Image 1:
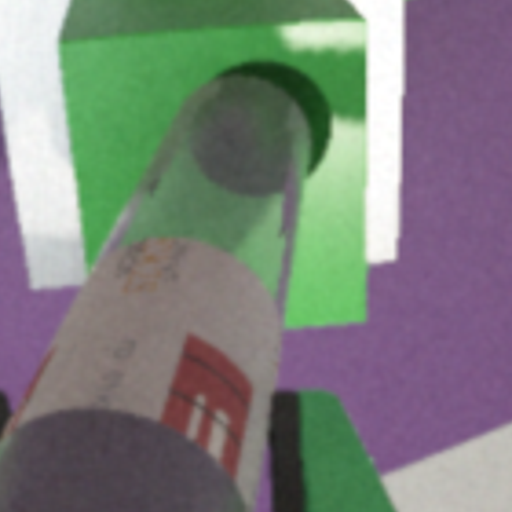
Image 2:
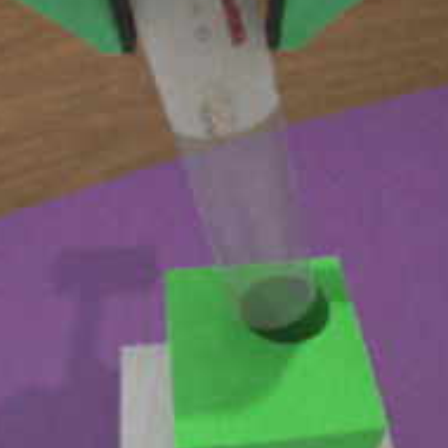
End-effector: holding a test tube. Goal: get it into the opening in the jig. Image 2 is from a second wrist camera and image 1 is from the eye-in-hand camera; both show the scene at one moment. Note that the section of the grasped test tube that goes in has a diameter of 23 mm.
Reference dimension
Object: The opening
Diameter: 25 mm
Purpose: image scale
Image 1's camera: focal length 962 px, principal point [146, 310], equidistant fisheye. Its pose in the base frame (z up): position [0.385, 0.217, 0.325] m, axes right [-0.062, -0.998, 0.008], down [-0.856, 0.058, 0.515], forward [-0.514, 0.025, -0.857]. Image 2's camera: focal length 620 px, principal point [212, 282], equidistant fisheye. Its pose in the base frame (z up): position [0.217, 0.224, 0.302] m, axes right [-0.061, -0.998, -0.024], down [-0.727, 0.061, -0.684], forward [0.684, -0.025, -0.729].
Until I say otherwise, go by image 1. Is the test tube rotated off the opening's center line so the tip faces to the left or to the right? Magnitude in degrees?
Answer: Right, 11 degrees
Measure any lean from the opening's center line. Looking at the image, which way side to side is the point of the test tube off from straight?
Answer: Right
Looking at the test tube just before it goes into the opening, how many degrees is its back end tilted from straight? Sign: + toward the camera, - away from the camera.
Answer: +4°
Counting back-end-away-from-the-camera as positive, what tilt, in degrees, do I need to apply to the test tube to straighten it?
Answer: 4 degrees
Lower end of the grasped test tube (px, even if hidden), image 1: [240, 140]
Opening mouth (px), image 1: [260, 130]
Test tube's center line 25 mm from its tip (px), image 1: [220, 201]
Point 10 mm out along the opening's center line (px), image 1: [267, 151]
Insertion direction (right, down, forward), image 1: [-0.01, -0.51, 0.86]
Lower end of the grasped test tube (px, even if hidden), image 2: [272, 297]
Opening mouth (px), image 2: [285, 308]
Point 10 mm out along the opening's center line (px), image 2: [288, 283]
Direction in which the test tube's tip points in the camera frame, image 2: [0.23, 0.67, 0.71]
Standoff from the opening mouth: 5 mm
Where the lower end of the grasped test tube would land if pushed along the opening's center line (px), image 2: [272, 308]
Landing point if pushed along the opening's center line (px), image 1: [238, 130]
